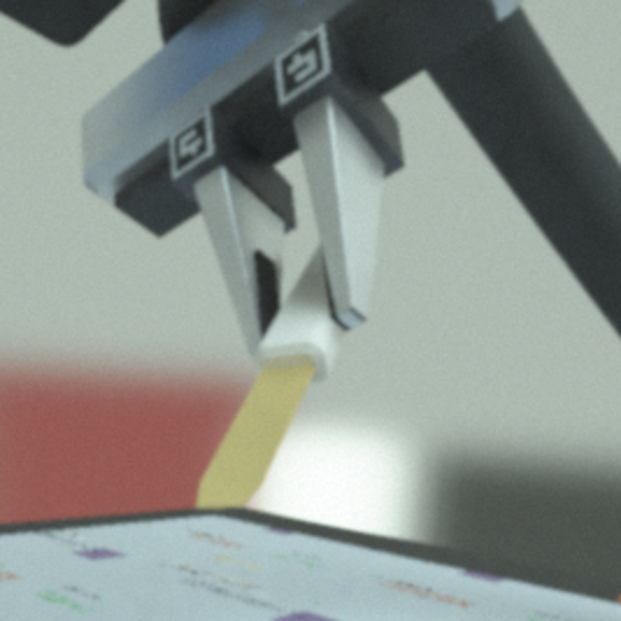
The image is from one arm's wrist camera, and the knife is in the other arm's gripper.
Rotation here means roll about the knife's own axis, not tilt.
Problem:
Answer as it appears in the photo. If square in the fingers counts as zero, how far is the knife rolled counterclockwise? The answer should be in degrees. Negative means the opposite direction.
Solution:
-17

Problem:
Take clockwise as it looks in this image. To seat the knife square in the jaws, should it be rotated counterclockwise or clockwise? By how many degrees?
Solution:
Counterclockwise, 17°

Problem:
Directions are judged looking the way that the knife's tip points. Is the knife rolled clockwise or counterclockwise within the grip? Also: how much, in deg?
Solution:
Counterclockwise, 17°

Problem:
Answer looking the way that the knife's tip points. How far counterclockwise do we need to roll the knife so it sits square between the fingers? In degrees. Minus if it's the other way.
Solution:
-17
